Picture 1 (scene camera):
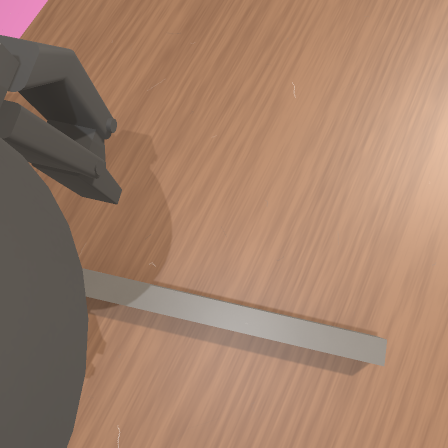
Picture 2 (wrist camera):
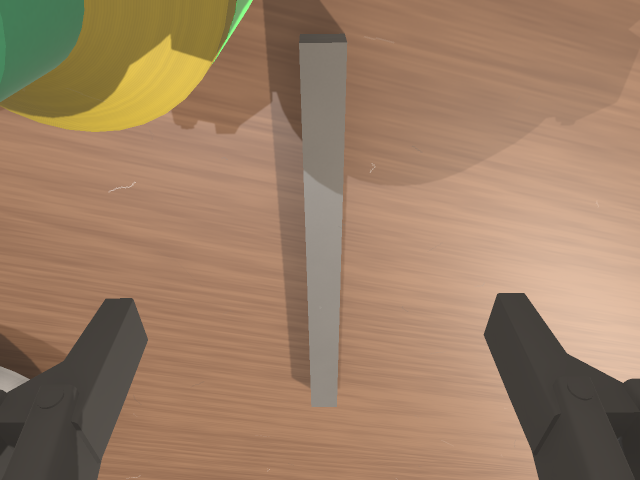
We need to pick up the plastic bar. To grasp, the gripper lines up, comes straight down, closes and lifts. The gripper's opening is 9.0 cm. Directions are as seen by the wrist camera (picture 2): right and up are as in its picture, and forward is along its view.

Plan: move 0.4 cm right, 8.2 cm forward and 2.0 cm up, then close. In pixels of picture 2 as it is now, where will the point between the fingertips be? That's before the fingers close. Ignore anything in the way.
(325, 240)

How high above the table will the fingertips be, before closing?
1.5 cm

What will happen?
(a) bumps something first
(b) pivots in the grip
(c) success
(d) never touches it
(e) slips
d

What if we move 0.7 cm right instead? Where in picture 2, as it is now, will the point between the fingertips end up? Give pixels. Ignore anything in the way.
(344, 317)

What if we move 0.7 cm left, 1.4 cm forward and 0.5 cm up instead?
(294, 292)

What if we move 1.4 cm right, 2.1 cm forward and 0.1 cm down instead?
(361, 308)

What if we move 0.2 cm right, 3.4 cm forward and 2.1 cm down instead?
(322, 361)
